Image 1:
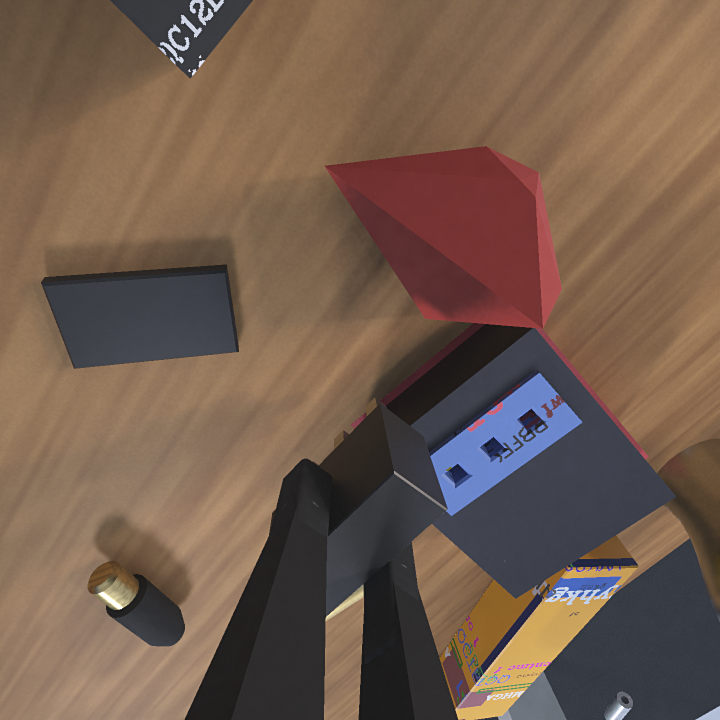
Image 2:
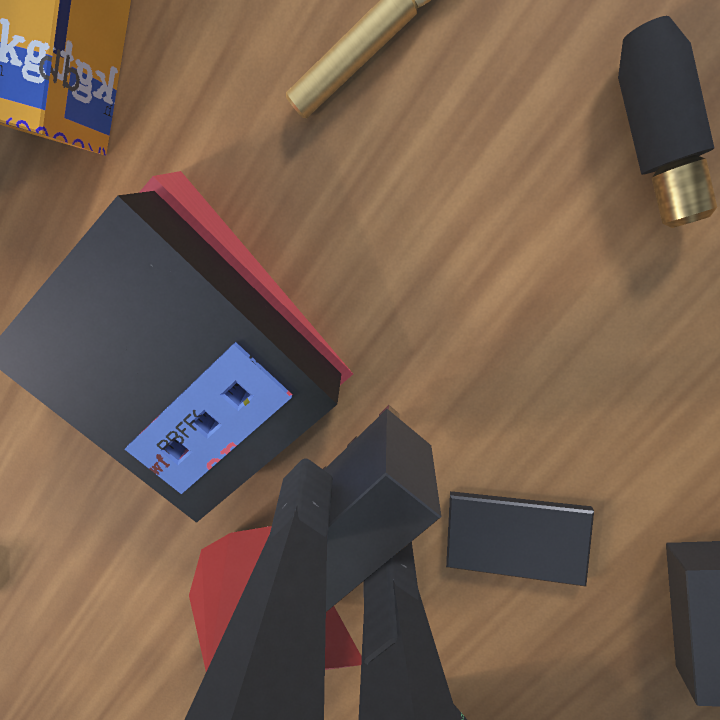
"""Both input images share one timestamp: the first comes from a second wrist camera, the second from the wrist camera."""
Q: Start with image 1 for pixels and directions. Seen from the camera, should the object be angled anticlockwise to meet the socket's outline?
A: No
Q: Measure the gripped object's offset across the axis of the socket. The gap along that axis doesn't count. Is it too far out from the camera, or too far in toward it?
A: Too far in toward the camera, 14.0 mm.
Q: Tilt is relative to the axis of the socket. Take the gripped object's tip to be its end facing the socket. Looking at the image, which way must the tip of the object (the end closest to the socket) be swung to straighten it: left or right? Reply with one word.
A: right
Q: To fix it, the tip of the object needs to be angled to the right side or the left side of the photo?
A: It needs to be angled to the right side.
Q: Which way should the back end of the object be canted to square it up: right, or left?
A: It should be canted left.
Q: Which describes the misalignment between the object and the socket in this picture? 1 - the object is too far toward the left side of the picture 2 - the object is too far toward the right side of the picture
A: 1
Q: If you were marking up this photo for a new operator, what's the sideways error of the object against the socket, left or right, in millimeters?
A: Left, 36.4 mm
